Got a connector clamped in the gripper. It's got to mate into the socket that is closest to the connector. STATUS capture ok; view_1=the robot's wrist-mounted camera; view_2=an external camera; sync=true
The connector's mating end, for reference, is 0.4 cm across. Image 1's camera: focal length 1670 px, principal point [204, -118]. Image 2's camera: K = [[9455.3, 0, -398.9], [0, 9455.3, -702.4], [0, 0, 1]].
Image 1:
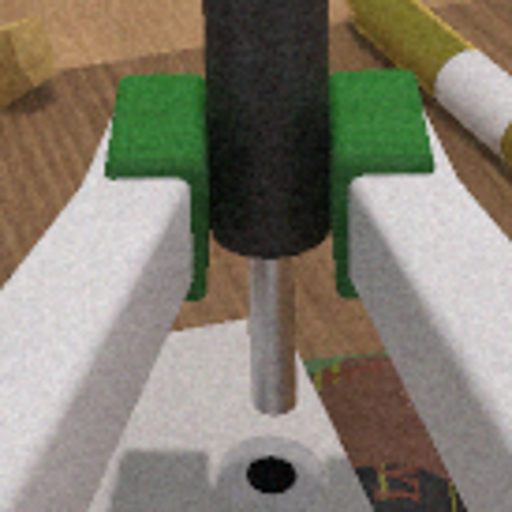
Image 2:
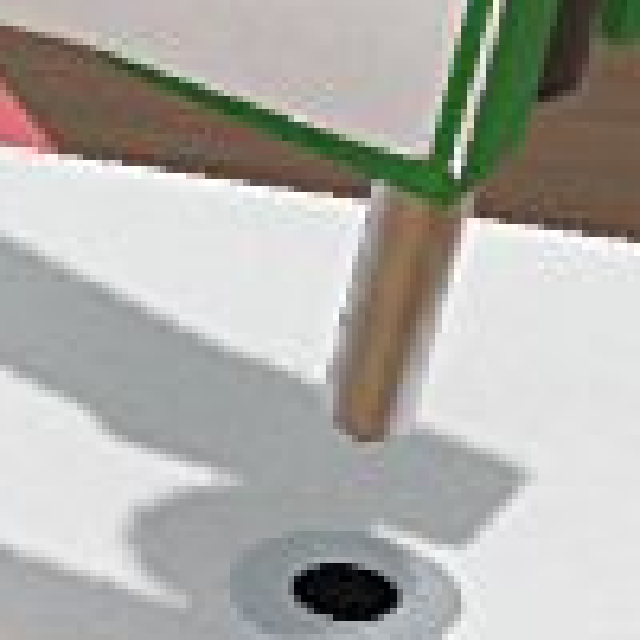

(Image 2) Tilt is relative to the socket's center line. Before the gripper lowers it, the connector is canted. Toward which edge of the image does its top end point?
Right
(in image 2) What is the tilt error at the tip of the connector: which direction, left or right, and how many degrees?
Left, 6.9°
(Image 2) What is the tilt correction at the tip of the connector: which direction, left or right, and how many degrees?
Right, 6.9°
